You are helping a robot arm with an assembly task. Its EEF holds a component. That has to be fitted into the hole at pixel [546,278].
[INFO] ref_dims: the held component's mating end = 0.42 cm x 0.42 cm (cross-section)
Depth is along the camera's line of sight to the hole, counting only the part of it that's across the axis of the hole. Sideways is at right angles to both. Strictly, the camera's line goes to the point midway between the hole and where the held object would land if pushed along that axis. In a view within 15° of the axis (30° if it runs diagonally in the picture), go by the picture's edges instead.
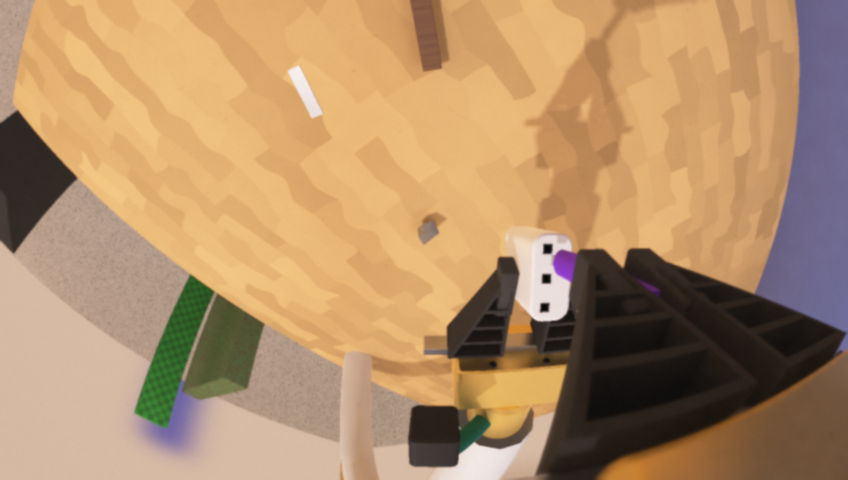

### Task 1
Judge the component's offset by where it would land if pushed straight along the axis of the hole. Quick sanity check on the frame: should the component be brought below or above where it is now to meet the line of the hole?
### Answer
Below

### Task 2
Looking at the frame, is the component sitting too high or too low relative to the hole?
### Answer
Too high
